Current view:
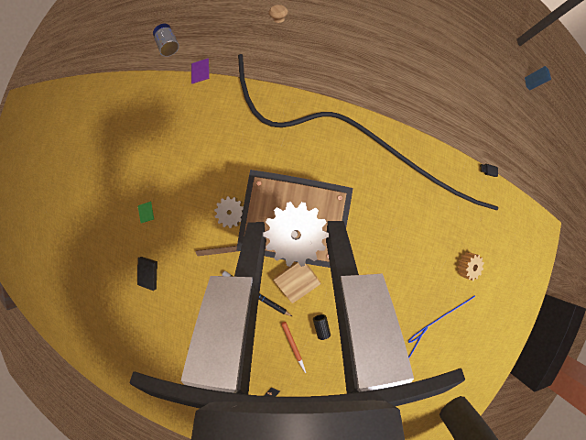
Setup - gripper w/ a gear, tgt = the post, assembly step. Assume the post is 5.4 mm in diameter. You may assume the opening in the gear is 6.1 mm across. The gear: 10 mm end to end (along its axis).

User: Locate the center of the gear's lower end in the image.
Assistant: (296, 233)
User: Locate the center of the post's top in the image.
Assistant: (293, 234)
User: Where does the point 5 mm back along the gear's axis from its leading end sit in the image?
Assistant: (296, 234)
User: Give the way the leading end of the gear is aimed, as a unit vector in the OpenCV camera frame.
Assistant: [0.02, -0.03, 1.00]
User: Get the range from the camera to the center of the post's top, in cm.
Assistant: 14.7 cm
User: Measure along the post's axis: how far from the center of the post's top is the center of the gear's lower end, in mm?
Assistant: Hard to tell from nearly end-on: roughly 0 to 8 mm. A look from the side would settle it.
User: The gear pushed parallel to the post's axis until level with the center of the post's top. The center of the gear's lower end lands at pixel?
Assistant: (296, 232)
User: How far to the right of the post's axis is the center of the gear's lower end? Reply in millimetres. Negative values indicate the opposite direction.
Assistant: +1.5
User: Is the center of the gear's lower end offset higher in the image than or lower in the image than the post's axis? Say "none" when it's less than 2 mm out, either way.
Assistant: none
